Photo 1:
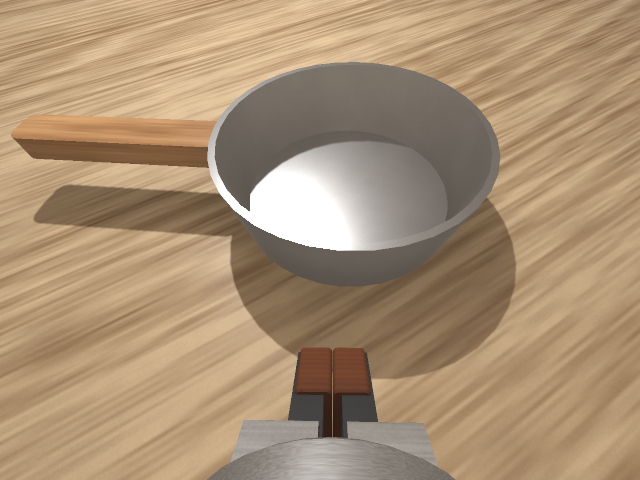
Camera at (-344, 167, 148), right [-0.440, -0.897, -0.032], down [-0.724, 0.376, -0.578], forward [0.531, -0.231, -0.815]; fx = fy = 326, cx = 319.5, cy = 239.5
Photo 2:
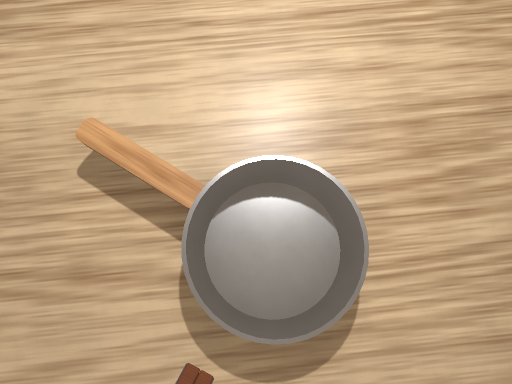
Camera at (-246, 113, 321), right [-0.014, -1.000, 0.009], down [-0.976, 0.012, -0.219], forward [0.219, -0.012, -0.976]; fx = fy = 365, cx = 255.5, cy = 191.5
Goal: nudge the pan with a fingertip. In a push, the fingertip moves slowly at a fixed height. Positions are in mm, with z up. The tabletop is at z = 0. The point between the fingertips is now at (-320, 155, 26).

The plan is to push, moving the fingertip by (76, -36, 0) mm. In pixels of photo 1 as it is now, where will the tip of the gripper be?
(325, 200)

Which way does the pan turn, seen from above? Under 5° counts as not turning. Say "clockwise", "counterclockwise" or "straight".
straight
